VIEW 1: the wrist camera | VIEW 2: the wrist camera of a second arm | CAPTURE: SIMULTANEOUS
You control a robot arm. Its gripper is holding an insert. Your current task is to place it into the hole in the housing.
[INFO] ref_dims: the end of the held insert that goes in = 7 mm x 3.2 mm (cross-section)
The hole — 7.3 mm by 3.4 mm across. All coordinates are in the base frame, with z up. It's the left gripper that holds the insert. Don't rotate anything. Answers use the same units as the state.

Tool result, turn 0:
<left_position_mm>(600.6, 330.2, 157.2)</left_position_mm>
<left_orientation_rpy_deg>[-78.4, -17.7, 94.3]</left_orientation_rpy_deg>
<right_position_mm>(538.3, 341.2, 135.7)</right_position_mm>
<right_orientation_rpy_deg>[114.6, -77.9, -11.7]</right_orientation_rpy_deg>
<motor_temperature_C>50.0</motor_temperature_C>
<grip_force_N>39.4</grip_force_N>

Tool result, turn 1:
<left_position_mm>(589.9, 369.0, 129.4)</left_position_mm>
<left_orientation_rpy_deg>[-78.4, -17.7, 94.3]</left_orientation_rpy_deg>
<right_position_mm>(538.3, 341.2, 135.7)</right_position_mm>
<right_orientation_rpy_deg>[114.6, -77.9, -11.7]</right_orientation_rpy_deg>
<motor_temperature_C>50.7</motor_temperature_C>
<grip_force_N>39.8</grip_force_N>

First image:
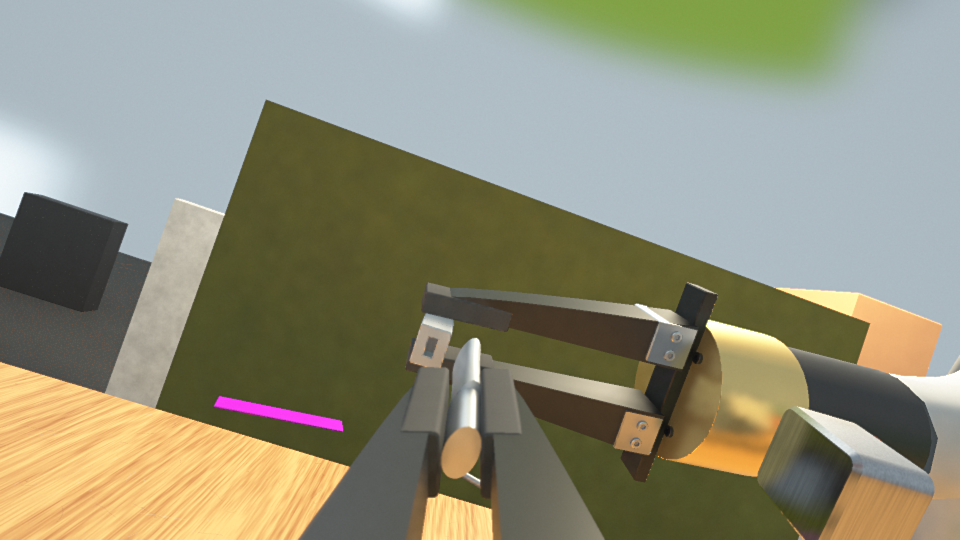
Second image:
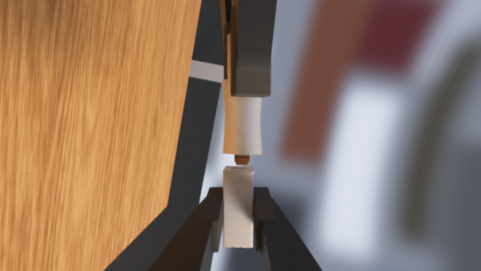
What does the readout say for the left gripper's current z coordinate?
129.4 mm
